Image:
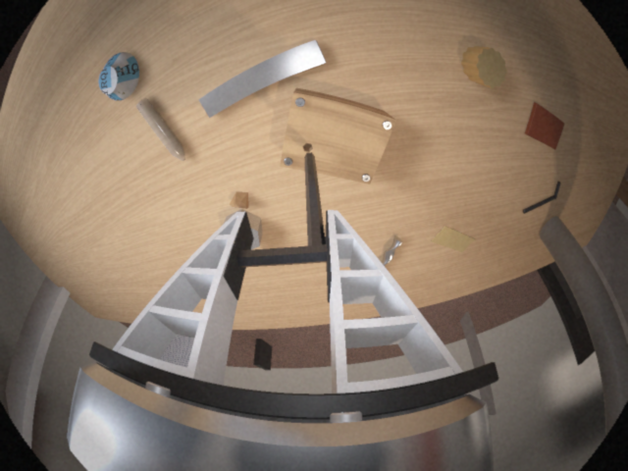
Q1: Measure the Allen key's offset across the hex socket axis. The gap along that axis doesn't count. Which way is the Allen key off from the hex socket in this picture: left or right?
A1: right

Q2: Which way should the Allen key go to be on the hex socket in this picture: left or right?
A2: left

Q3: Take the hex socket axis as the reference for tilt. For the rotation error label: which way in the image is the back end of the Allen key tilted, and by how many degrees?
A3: Right, 2°

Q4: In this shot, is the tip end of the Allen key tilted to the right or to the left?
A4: It's tilted to the left.

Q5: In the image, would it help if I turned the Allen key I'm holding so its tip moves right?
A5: Yes

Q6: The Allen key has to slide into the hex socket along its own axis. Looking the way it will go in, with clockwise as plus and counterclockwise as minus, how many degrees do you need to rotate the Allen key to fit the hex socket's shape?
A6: +16°
